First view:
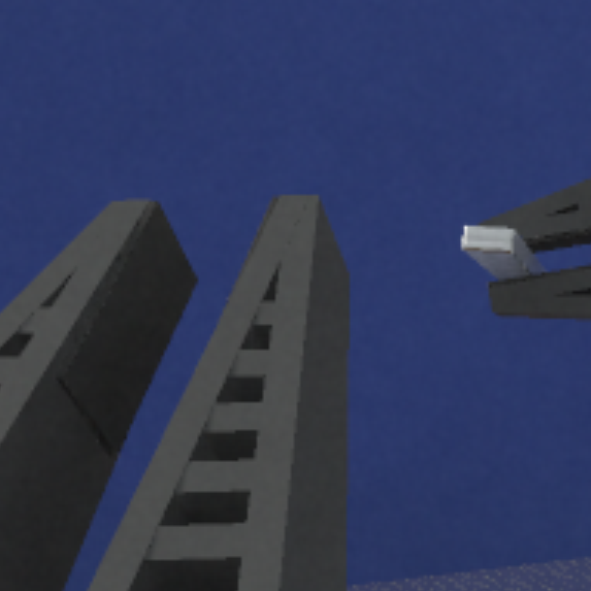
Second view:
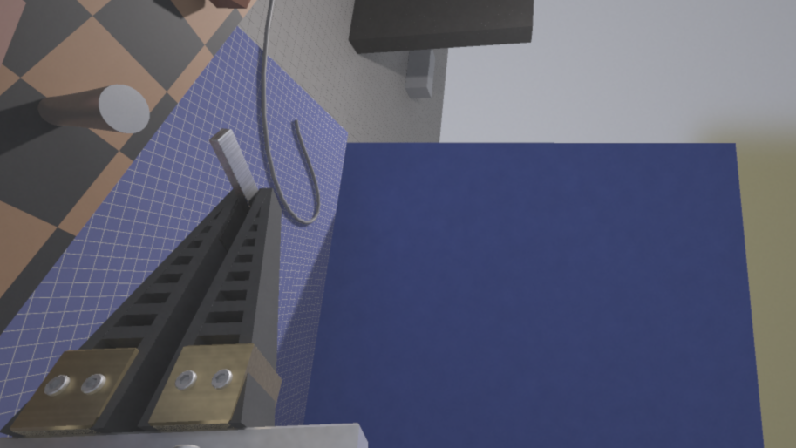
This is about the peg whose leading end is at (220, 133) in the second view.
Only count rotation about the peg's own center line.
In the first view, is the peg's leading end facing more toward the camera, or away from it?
toward
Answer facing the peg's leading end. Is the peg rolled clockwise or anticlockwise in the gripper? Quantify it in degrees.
clockwise, 14°
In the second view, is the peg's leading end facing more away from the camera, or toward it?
toward
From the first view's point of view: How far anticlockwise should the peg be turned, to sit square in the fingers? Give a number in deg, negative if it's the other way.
14
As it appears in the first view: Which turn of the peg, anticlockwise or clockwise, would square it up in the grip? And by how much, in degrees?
anticlockwise, 14°
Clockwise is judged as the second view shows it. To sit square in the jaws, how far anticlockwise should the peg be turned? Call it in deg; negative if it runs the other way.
14
